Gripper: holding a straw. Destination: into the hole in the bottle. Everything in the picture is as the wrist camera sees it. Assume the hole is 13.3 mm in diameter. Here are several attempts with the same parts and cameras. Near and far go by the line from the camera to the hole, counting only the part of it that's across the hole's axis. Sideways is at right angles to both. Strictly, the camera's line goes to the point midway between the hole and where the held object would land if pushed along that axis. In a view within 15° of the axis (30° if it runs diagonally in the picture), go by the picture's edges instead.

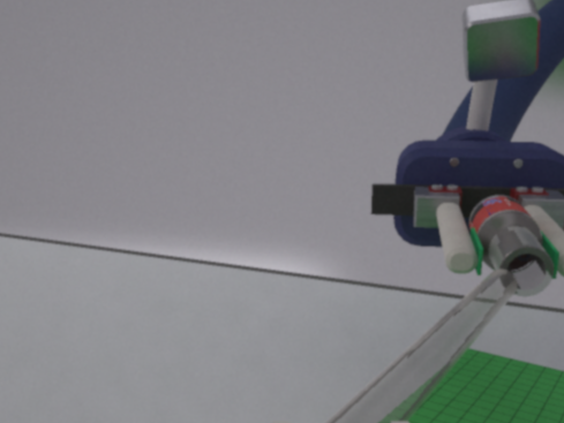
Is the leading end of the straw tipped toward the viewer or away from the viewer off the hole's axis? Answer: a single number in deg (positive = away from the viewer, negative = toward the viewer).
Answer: 13

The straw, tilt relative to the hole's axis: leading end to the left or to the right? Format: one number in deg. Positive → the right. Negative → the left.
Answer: 14

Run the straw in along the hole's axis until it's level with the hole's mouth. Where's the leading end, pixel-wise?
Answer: (499, 278)

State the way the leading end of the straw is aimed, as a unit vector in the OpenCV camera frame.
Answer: [0.46, -0.22, 0.86]

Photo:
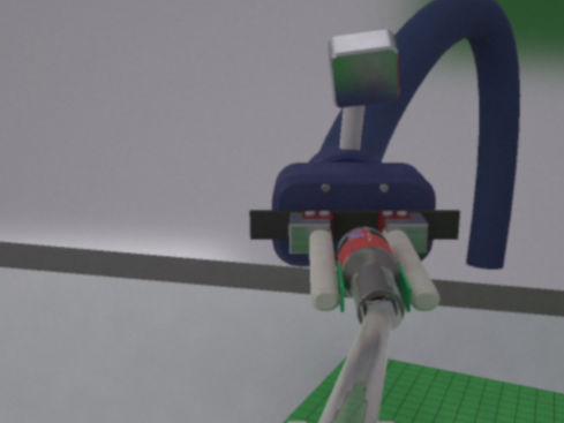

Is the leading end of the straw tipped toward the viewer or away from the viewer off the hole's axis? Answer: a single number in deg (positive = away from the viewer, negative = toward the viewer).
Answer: 16

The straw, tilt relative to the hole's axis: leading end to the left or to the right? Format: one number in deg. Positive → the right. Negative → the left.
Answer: 5

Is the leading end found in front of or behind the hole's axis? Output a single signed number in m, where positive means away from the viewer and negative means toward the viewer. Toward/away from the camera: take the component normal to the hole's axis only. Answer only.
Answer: -0.002

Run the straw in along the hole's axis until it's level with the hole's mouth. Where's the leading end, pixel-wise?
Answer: (374, 309)

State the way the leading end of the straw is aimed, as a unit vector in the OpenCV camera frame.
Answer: [0.15, -0.10, 0.98]

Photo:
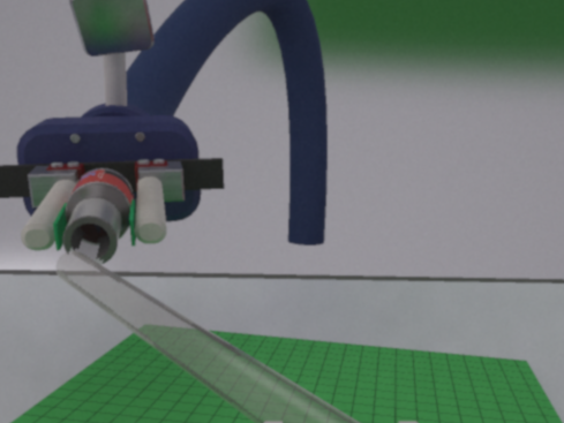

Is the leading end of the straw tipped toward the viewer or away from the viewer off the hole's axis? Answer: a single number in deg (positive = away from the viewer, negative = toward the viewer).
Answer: 11

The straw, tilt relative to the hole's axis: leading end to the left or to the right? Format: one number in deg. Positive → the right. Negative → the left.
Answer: -23

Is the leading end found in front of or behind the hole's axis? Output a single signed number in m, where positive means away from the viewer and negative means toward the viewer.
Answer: 0.004

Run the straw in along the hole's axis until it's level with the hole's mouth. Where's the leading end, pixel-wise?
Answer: (79, 248)

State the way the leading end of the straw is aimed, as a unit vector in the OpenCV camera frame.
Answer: [-0.61, -0.26, 0.75]

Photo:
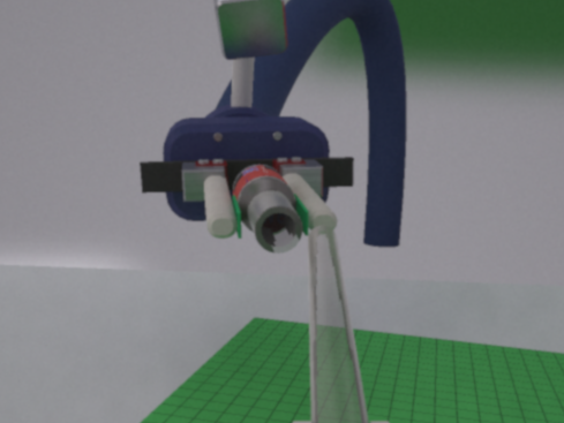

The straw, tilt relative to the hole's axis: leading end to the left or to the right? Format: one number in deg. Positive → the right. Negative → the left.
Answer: 8

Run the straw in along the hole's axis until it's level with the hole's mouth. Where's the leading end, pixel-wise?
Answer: (314, 228)

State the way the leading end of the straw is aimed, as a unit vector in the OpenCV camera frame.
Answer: [0.00, -0.34, 0.94]

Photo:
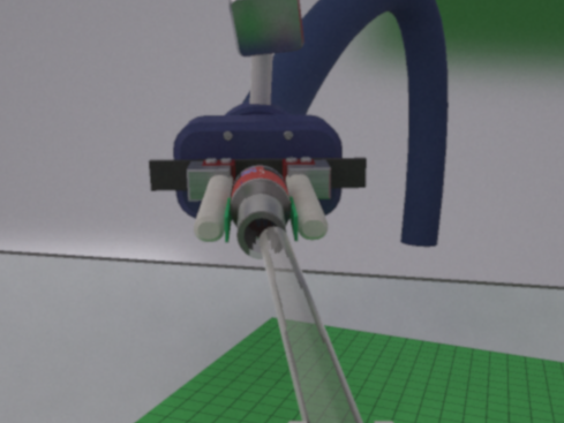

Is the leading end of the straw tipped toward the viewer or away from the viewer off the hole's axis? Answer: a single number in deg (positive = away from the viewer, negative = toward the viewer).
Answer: 0

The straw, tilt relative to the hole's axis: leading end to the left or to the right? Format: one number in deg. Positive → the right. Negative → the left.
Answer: -3

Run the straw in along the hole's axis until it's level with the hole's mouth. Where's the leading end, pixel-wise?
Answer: (273, 235)

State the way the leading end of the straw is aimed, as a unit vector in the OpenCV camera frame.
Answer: [-0.13, -0.34, 0.93]

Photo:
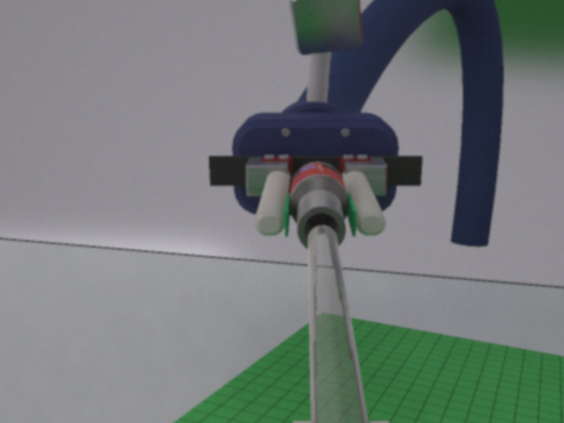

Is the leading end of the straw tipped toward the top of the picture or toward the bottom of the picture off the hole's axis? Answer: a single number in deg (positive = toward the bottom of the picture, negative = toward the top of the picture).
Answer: 0

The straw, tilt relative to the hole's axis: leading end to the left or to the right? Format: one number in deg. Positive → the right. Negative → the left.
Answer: 0

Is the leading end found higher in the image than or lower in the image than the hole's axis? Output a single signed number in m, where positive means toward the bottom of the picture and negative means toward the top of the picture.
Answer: 0.000

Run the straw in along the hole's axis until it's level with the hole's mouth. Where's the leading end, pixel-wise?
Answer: (321, 230)

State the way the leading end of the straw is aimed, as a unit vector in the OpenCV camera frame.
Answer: [0.00, -0.34, 0.94]
